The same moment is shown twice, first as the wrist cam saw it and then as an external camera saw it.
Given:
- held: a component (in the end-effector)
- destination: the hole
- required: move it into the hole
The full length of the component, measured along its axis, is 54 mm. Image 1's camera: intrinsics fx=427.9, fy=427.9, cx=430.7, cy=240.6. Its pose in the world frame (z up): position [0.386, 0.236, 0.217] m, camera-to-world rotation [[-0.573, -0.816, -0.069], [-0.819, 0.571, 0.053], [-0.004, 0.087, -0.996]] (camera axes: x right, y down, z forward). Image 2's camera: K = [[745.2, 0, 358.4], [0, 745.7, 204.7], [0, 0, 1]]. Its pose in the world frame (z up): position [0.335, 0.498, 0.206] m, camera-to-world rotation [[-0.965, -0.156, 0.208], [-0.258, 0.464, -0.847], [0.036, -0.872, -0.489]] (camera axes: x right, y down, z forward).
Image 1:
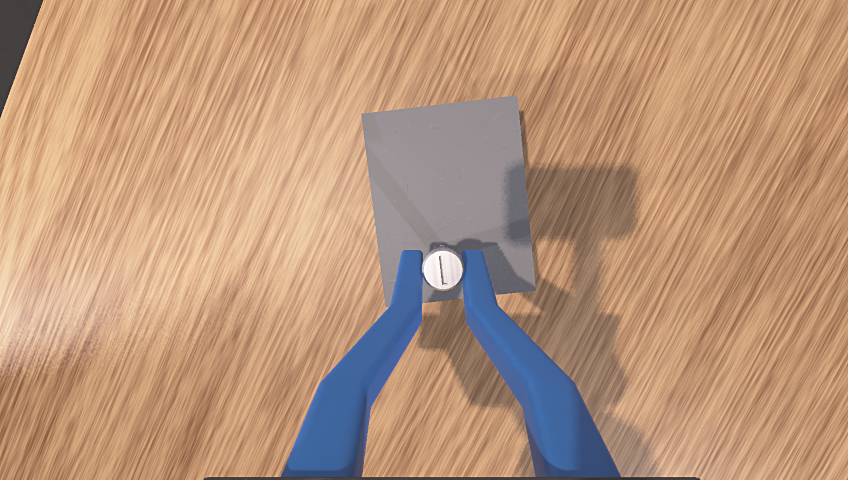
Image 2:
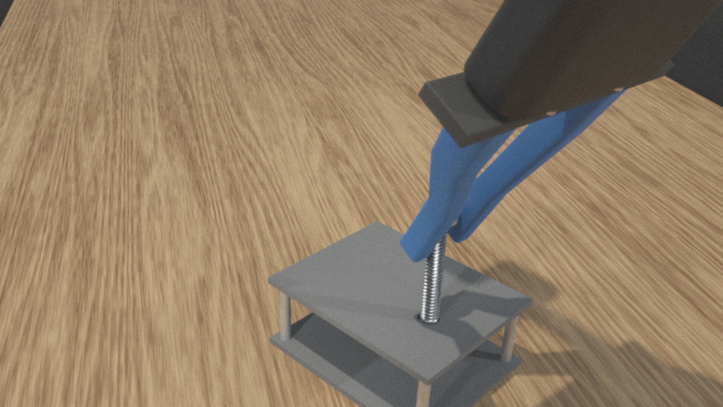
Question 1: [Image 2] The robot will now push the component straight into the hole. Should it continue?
Yes. It's lined up and straight, so guide it straight in.
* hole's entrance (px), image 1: (440, 252)
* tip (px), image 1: (440, 252)
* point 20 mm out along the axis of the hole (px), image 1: (440, 257)
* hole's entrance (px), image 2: (428, 318)
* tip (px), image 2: (429, 317)
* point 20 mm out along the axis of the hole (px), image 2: (432, 278)
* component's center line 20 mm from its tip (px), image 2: (433, 278)
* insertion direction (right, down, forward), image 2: [-0.04, 0.87, 0.49]
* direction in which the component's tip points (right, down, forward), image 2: [-0.03, 0.87, 0.49]
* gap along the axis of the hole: 0.2 mm
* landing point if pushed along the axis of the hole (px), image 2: (429, 317)
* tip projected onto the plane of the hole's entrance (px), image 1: (440, 252)
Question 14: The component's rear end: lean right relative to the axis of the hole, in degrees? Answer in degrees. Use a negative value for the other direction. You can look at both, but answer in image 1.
0
